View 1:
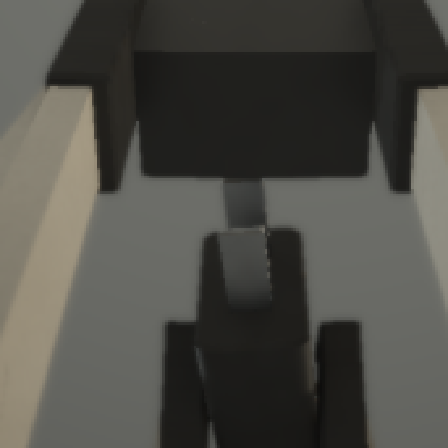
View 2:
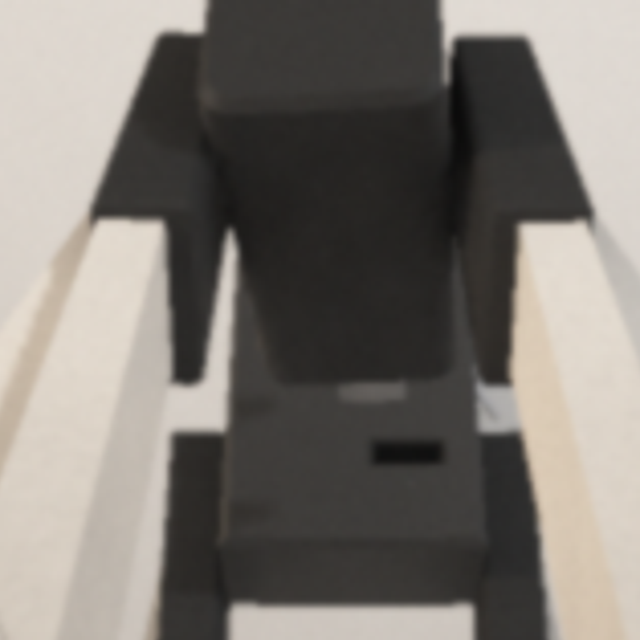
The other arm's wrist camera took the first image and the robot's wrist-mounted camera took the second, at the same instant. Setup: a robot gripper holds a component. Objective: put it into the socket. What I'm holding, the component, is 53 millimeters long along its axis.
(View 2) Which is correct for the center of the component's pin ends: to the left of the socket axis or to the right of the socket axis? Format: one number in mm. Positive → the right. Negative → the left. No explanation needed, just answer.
-3.9
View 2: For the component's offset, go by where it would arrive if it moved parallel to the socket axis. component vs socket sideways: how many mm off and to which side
3.9 mm, left
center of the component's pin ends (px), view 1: (241,202)
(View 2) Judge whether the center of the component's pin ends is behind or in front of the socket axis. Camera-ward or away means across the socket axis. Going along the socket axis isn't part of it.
in front
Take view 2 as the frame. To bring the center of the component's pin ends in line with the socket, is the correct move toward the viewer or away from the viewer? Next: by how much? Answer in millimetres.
away, 1.9 mm
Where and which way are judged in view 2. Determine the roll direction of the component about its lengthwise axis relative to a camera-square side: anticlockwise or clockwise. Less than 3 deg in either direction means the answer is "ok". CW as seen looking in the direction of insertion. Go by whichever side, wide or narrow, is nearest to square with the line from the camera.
clockwise
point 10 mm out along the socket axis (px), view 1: (213,167)
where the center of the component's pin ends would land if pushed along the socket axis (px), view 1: (240,115)
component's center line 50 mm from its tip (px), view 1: (269,418)
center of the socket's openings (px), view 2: (406,401)
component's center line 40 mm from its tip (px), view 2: (338,76)
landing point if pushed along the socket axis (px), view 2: (370,413)
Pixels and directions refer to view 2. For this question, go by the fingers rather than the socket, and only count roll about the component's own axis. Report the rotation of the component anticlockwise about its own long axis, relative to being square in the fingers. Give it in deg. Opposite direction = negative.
0
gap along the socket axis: 15.2 mm
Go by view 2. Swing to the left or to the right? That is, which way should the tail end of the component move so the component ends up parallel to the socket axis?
right
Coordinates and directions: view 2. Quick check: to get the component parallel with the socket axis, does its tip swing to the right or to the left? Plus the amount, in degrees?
left, 5 deg
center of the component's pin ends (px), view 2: (372,341)
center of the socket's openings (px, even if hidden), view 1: (211,108)
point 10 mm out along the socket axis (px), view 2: (410,354)
